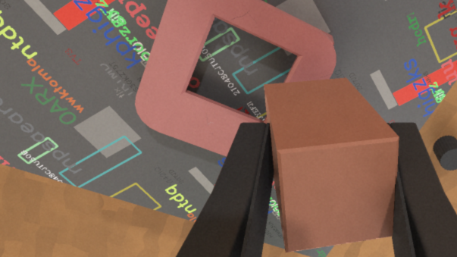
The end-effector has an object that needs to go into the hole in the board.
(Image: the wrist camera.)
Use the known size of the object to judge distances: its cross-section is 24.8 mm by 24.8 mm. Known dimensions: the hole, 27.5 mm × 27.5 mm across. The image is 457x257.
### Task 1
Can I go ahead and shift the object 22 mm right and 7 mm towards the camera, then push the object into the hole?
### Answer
No. That move goes the wrong way. Swing the object's rear end 5° left and 9° away from the camera, pivoting on its tip. Roll it 29° clockwise, as seen from its rear end. Shift the object 22 mm left and 7 mm towards the camera. Then guide it straight in.
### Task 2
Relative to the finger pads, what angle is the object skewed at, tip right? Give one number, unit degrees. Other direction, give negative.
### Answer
-11
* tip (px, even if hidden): (307, 119)
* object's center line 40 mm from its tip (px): (334, 183)
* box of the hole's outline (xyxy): [184, 17, 298, 124]
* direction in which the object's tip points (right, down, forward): [-0.20, -0.39, 0.90]
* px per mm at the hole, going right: 3.2
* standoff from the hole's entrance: 12 mm
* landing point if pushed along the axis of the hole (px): (305, 100)
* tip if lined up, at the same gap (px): (236, 92)
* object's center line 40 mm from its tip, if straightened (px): (314, 206)
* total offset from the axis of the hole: 23 mm
